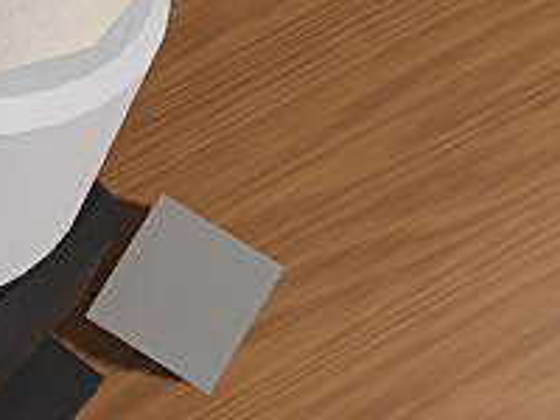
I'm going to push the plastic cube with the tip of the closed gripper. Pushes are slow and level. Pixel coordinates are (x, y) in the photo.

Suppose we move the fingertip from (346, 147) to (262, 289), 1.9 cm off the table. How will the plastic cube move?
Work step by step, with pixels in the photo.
In the photo, it goes mostly down.
The center of mass is at (186, 295).
The push's line passes right of the center of mass.
Pushing down, right of the center of mass, turns it clockwise.
Answer: It slides, and turns clockwise by about 20° (seen from above).
